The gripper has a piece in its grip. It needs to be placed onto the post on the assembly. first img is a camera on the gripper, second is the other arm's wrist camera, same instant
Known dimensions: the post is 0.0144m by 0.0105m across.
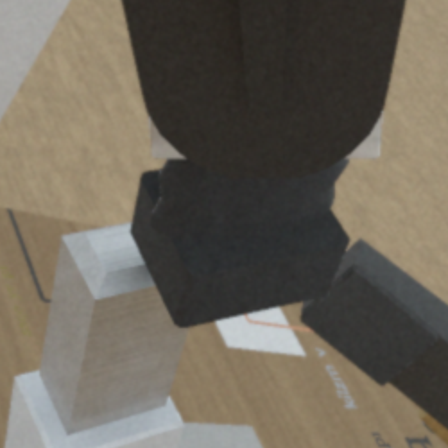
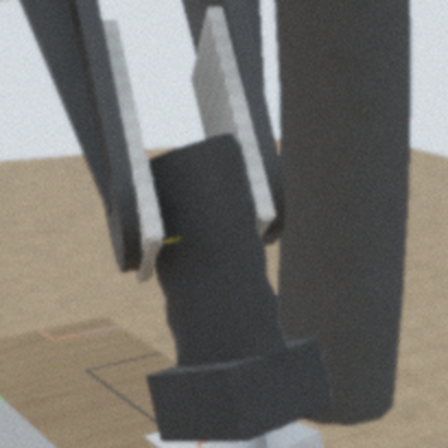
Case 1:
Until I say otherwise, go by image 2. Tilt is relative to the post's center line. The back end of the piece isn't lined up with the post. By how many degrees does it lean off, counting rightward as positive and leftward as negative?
-2°

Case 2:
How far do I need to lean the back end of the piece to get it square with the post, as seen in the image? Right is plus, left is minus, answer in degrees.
2°

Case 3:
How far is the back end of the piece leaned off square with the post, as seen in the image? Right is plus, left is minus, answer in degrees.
-2°

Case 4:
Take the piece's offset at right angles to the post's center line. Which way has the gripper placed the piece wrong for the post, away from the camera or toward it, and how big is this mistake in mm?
Toward the camera, 11 mm.

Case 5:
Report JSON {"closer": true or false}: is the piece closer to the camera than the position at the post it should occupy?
{"closer": true}

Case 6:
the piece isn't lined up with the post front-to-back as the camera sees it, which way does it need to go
back, away from the camera

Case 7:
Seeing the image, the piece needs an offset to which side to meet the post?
The right
